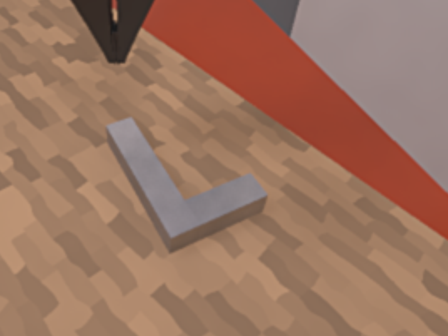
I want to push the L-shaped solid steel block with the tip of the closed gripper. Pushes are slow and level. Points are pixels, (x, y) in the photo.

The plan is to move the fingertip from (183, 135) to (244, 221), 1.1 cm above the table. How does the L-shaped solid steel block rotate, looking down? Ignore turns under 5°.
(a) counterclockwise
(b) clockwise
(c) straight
b
